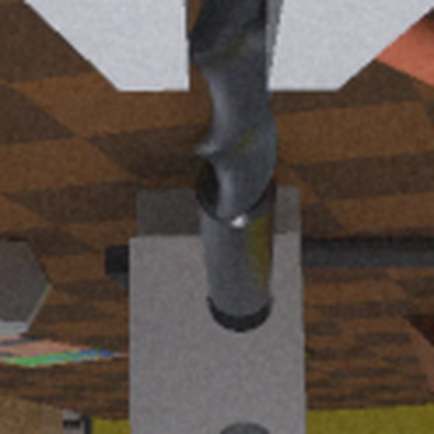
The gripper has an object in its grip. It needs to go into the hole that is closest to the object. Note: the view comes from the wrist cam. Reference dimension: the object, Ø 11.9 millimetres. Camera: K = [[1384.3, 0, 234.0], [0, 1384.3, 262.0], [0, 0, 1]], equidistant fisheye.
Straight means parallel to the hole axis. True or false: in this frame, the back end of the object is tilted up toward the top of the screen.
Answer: True

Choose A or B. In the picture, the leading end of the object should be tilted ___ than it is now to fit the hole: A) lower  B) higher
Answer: B
